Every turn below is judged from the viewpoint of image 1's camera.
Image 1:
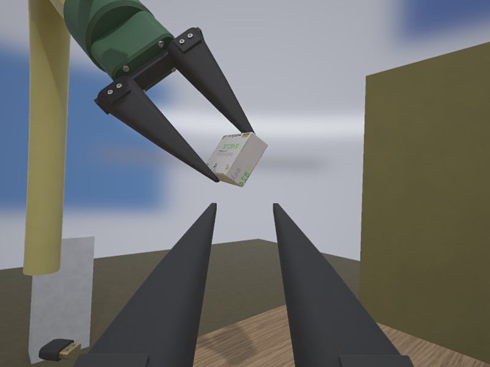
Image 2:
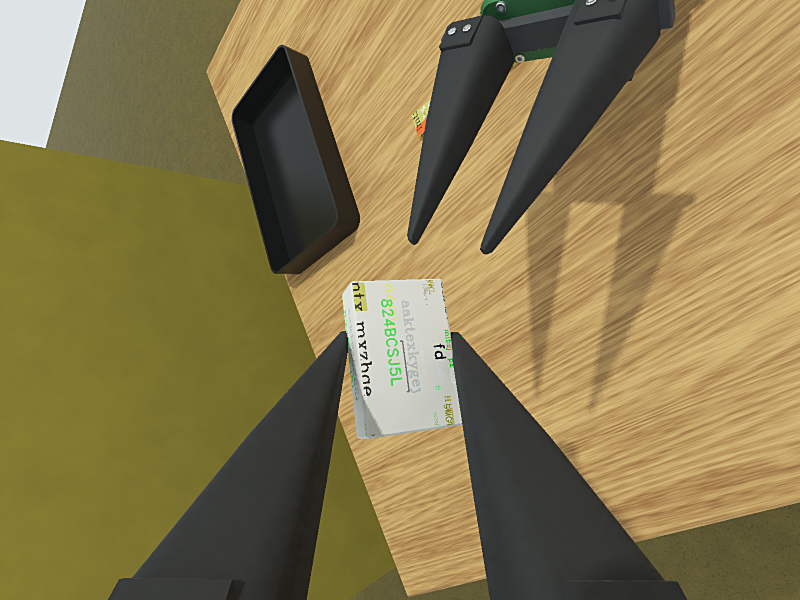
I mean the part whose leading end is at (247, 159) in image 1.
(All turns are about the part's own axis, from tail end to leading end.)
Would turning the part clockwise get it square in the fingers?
yes
